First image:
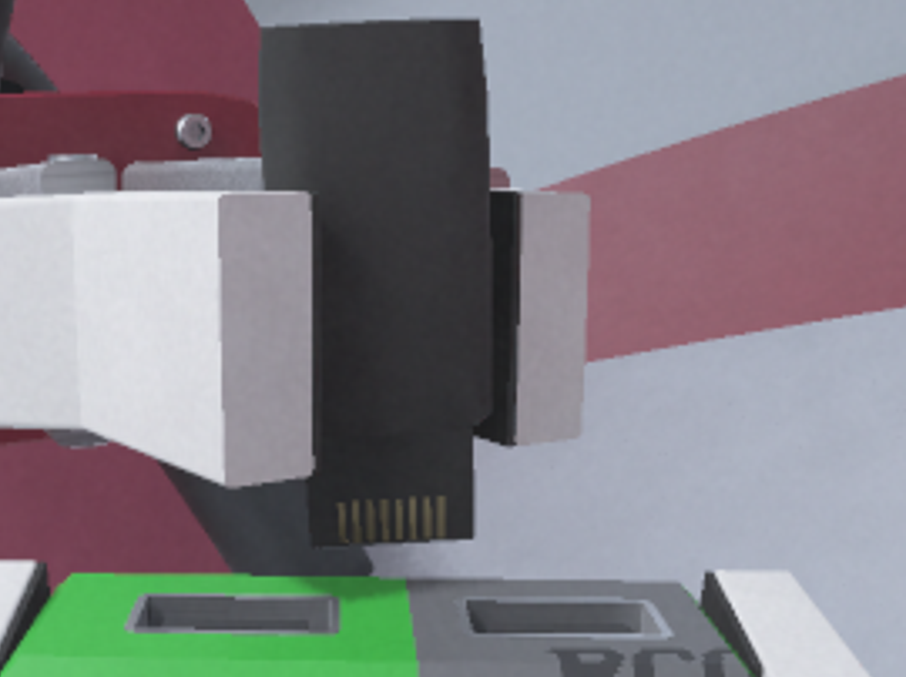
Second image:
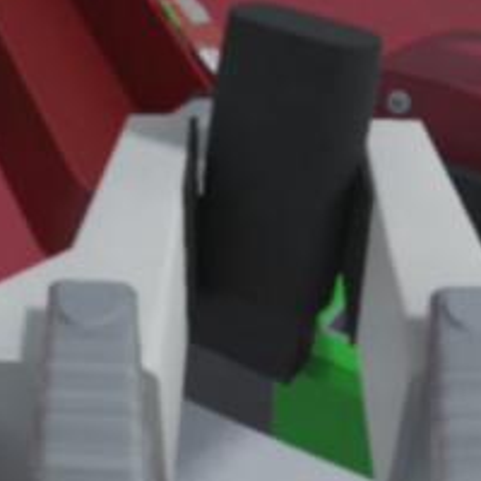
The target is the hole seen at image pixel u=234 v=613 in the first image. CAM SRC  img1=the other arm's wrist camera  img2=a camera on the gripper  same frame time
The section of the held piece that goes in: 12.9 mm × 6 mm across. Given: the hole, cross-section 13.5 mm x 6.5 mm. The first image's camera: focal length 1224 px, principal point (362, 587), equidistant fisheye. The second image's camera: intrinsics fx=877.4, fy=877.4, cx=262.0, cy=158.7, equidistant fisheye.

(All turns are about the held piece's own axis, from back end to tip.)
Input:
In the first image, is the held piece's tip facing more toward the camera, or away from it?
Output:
away
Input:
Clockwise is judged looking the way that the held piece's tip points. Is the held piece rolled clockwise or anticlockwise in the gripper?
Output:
clockwise
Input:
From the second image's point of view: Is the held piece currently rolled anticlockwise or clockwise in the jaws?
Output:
clockwise
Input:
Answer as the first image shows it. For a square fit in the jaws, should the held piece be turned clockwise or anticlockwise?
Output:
anticlockwise
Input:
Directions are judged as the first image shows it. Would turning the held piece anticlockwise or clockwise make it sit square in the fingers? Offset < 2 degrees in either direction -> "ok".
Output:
anticlockwise
